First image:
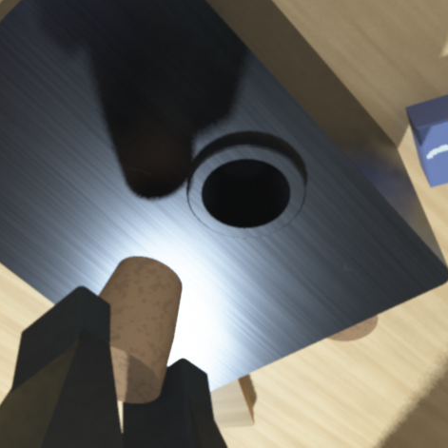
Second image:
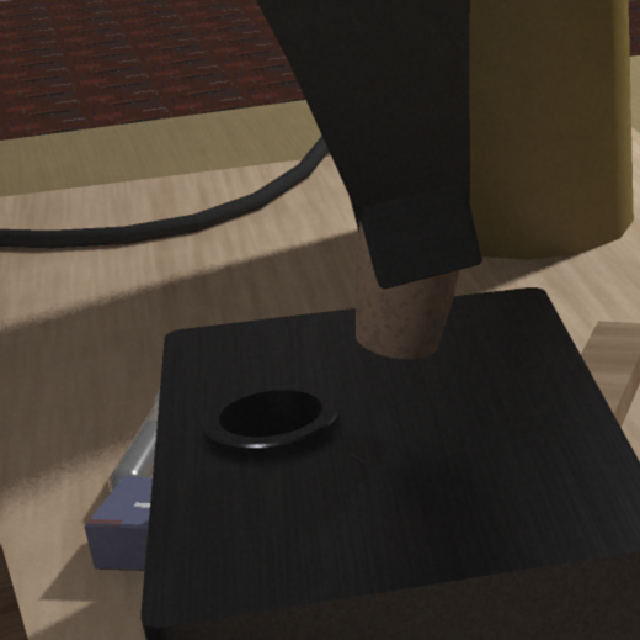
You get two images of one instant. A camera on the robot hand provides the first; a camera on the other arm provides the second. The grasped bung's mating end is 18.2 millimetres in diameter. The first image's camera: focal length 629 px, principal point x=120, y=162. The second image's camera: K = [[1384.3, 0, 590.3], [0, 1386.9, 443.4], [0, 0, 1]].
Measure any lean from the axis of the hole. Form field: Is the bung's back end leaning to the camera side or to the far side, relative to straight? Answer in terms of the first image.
The back end leans 6.3° to the far side.

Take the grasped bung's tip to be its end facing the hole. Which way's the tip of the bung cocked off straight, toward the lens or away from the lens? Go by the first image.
Toward

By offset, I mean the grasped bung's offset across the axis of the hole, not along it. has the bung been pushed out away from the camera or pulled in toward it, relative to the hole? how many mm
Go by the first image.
pushed out away from the camera, 14.5 mm

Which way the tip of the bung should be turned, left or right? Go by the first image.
It should be turned to the left.

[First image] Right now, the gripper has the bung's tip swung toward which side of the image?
Right

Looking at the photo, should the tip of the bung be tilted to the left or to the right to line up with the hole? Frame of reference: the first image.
To the left.

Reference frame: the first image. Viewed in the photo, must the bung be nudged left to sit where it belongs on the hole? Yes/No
No

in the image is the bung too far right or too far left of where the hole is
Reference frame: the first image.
too far left

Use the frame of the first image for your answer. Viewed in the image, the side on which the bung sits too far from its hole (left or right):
Left
